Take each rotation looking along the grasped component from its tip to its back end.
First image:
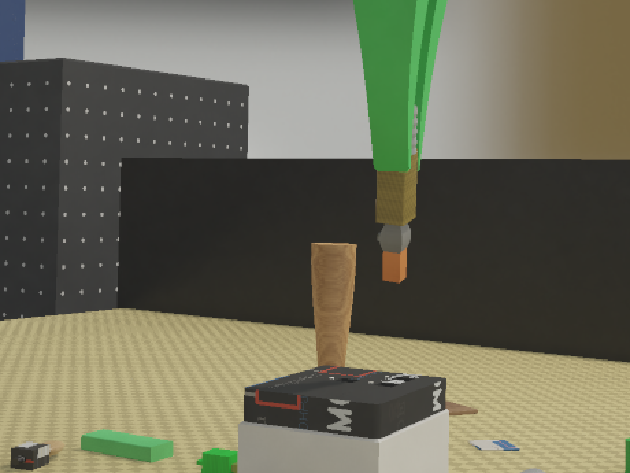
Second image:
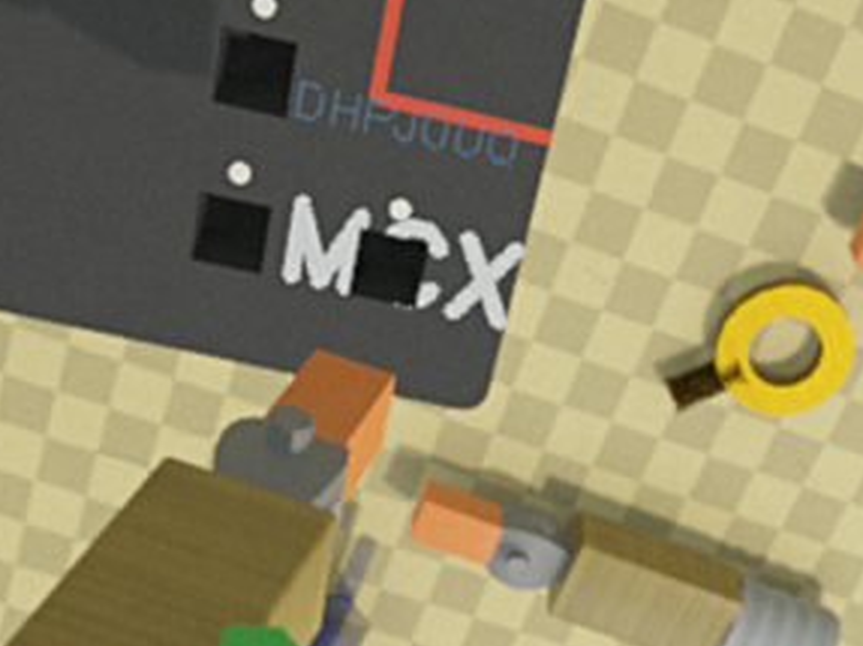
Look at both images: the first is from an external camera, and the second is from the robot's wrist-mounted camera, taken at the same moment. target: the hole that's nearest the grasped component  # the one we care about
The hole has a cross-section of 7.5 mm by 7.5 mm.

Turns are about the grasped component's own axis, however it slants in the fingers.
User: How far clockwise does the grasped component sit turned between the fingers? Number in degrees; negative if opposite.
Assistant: -12
